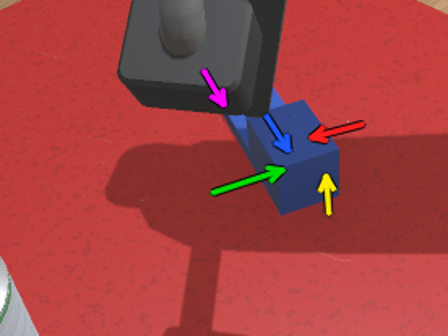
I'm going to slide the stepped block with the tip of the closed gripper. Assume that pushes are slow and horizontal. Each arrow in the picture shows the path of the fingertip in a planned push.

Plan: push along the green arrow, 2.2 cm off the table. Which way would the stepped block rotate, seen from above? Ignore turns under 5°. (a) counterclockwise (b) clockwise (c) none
a
